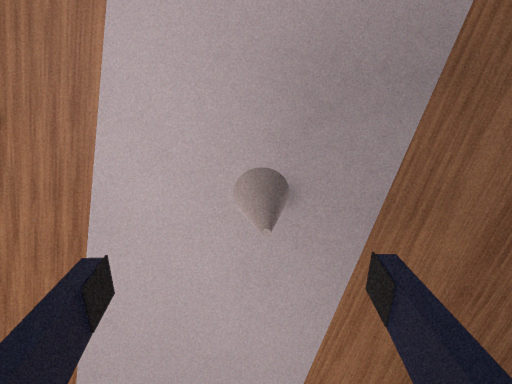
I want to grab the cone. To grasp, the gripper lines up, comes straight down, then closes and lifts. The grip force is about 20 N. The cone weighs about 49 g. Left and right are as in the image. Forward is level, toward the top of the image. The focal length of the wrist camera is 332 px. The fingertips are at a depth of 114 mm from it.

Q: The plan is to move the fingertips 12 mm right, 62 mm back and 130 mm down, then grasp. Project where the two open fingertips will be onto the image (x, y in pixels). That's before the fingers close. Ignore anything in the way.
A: (202, 237) and (315, 236)

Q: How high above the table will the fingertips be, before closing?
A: 50 mm

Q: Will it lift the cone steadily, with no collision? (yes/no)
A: no
